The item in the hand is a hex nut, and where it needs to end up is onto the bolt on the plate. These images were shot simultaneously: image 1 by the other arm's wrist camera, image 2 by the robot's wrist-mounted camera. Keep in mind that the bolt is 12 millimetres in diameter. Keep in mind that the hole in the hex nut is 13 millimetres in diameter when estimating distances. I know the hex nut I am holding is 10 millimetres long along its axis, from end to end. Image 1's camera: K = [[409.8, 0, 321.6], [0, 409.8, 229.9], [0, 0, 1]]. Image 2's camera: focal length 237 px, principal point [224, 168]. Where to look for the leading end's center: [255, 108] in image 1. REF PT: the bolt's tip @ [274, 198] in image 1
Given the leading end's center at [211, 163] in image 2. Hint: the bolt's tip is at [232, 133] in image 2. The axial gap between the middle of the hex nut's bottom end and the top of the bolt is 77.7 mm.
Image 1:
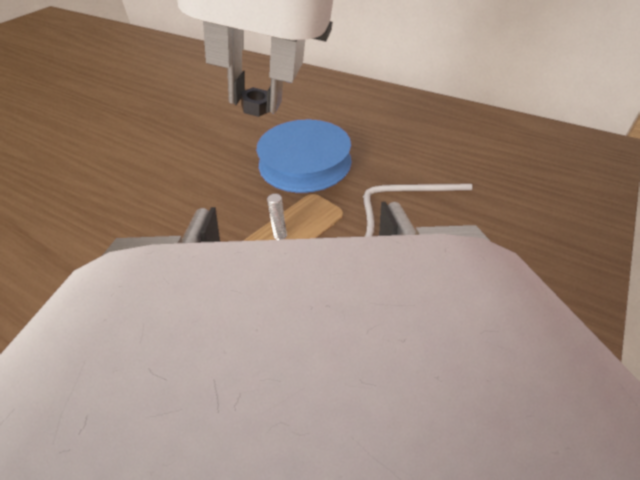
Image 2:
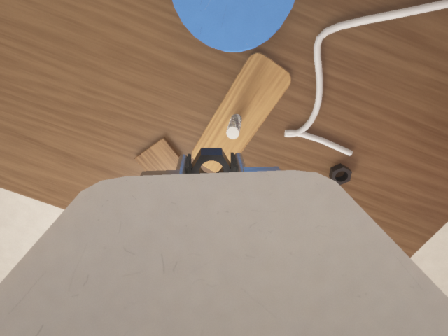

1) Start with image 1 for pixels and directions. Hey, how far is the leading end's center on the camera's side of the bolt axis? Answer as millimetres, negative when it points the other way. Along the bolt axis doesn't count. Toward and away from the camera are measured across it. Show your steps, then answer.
Image 1: leading end at [255, 108], bolt at [274, 198]
Image 2: leading end at [211, 163], bolt at [232, 133]
Let g be the gap along the axis, d the offset away from image 1's camera, and s the offset to the right in image 1
s ≈ -3.0 mm
In image 1 it looks 64.8 mm out along the axis: 0.76 g + 0.65 d = 64.8
In image 2 it looks 19.4 mm out along the axis: 0.32 g - 0.77 d - 0.55 s = 19.4
Solving: g = 77.5 mm, d = 9.1 mm
=> -9.1
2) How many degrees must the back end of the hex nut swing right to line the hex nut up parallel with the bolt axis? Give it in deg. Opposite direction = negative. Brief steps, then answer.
Leading end at [255, 108]
10 mm back along its center line: [256, 95]
If it were straight, that would be at [253, 95]
The difference has a component of 2.3 px right
At about 1.45 px/mm, that's 2.3 / 1.45 = 1.6 mm
Its back end leans asin(1.6 / 10) = 9° that way, so its leading end points left
=> -9
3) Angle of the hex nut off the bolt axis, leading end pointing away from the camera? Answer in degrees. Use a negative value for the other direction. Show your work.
If it were straight, the hex nut would be seen about 62° from end-on
It's seen about 58° from end-on
Its back end leans 62 - 58 = 4° towards the camera, so its leading end points away from the camera
=> 4
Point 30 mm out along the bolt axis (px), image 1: [269, 169]
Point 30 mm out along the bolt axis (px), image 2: [229, 145]
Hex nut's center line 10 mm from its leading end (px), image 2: [211, 171]
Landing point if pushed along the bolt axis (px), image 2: [225, 124]
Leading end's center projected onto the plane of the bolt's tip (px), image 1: [269, 191]
